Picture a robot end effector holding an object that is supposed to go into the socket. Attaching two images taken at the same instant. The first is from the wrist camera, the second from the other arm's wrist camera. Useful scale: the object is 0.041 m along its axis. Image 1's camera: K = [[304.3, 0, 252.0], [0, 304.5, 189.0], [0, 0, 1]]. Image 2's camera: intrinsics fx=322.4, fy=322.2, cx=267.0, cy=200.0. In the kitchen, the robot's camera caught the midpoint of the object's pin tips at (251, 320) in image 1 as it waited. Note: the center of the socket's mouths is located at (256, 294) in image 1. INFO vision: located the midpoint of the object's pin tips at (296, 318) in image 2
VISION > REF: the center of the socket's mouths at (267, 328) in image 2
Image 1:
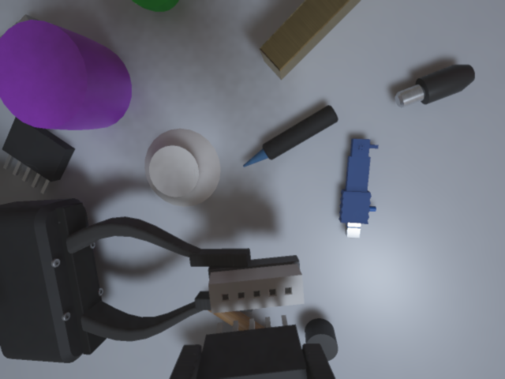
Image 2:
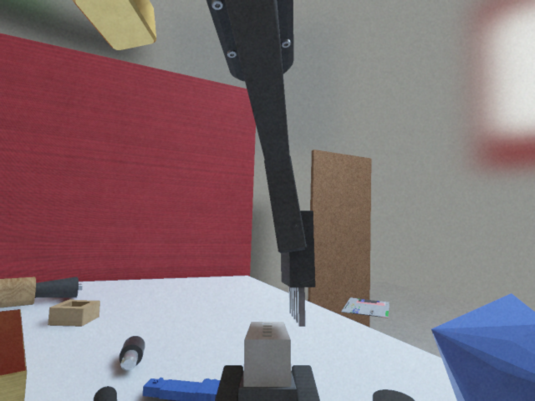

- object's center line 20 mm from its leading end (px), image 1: (252, 347)
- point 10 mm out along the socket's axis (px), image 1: (258, 304)
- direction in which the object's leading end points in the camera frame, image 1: [-0.01, -0.15, 0.99]
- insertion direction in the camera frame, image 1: [-0.04, -0.15, 0.99]
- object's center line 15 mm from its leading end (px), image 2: (295, 280)
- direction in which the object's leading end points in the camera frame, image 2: [0.00, 0.98, -0.20]
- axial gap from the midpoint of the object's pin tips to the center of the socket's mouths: 4.3 mm
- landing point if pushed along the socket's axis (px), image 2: (296, 330)
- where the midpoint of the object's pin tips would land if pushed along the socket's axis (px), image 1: (251, 316)

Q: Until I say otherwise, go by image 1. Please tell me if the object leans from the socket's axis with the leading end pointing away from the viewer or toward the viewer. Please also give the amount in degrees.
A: 0°

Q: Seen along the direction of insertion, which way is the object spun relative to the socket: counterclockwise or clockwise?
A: It's spun counterclockwise.

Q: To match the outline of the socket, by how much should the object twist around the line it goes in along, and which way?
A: Clockwise, 2°.

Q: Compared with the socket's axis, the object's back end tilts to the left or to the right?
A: left

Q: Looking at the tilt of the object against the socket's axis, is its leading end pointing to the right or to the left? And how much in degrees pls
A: right, 2°

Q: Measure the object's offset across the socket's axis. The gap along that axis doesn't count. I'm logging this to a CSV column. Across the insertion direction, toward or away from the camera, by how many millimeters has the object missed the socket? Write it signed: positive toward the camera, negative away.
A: -11.7

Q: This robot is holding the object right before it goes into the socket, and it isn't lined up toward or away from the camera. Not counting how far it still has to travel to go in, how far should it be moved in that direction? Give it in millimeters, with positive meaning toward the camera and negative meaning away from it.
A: +11.7 mm

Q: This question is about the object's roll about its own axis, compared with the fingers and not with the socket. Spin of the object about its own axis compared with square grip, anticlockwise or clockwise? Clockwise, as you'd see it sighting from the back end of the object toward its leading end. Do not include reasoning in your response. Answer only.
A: anticlockwise

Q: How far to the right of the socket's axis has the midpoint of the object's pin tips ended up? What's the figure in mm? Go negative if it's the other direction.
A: -3.7

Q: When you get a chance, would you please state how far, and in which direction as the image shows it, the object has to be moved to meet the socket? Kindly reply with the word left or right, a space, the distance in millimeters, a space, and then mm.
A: right 3.7 mm
